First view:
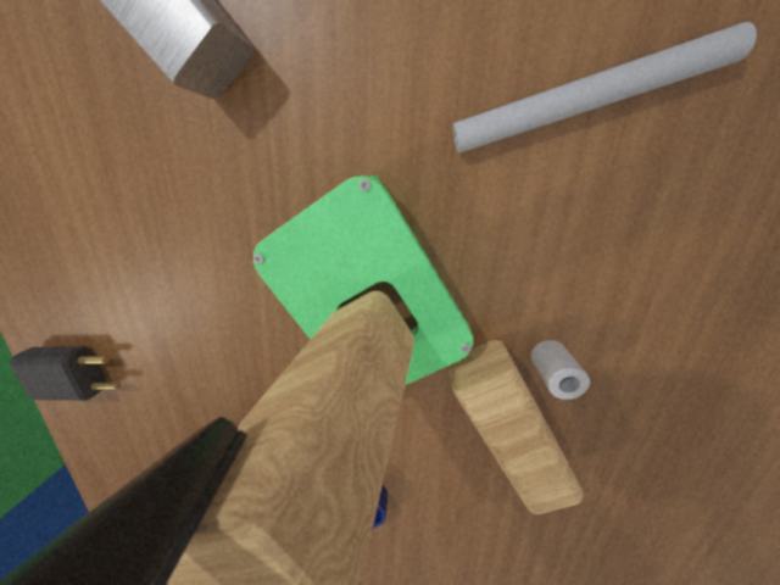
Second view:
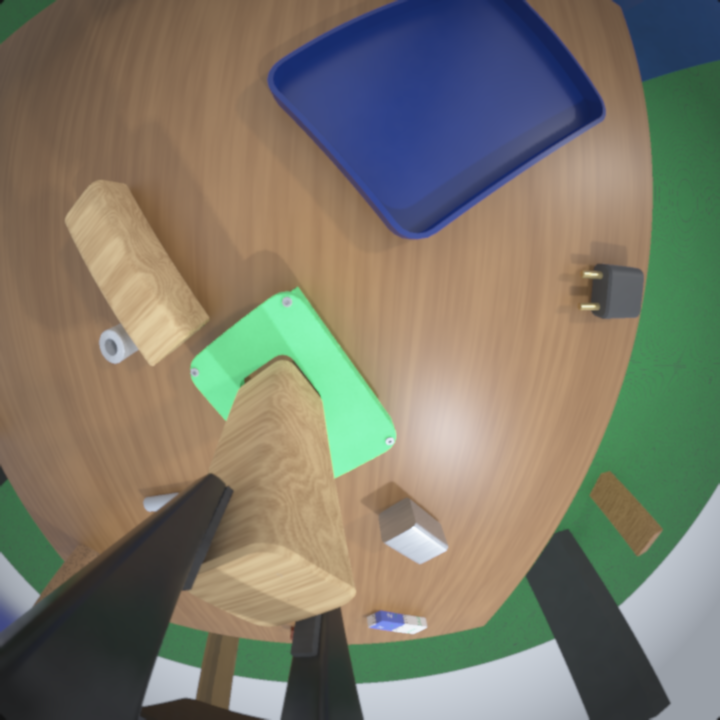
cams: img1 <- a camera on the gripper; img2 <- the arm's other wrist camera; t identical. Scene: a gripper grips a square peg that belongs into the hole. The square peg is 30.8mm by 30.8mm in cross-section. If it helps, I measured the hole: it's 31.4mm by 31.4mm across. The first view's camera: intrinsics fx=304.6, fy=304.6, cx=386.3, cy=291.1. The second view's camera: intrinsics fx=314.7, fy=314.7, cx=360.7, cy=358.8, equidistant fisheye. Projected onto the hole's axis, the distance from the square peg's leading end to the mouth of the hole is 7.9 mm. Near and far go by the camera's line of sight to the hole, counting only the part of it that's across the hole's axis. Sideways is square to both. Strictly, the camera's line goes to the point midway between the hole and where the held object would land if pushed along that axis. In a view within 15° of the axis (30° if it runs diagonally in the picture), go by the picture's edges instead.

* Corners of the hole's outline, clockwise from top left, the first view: [330, 309], [387, 275], [424, 331], [368, 359]
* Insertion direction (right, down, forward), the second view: [-0.07, -0.36, 0.93]

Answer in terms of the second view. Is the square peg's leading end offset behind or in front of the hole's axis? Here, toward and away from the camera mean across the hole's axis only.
In front

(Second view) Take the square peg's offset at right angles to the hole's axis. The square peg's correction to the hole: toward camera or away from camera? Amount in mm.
Away from camera, 1.3 mm.
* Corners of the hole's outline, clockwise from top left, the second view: [234, 385], [285, 349], [326, 401], [275, 432]
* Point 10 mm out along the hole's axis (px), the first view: [374, 330]

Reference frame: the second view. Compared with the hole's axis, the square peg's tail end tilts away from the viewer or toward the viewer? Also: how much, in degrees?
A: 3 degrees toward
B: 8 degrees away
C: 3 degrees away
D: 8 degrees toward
A

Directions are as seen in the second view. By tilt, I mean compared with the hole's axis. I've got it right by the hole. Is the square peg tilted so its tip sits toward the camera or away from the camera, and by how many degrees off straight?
Tip away from the camera, 3°
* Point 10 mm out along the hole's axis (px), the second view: [276, 404]
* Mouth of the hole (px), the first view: [377, 320]
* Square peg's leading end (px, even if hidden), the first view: [372, 330]

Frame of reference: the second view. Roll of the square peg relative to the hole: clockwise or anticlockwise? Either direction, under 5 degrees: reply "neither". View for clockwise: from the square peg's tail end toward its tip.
neither
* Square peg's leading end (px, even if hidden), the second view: [279, 400]
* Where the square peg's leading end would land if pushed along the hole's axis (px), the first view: [374, 321]

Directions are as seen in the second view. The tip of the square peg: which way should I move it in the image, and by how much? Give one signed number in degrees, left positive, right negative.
-6°

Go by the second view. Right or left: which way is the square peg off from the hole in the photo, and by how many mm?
Right, 0.9 mm

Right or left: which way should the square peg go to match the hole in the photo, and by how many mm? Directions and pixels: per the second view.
Left, 0.9 mm
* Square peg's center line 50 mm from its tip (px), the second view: [272, 475]
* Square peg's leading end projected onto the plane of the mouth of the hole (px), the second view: [282, 392]
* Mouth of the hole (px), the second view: [280, 393]
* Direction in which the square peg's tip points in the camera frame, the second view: [-0.18, -0.34, 0.92]

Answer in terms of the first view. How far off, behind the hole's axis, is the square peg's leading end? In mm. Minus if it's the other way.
1.1

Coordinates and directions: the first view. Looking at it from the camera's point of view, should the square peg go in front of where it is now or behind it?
front
